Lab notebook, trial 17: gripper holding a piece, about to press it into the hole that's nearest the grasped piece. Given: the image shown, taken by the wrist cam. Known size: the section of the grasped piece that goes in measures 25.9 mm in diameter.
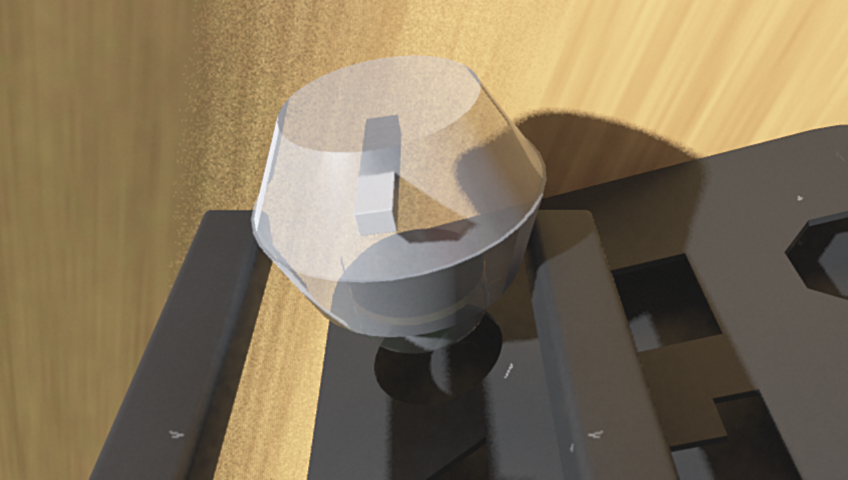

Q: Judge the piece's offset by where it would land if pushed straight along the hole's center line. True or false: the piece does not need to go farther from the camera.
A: True
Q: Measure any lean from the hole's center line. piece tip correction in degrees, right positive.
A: 8
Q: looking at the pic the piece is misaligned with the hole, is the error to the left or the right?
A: to the right
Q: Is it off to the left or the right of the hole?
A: right
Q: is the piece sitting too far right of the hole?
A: yes
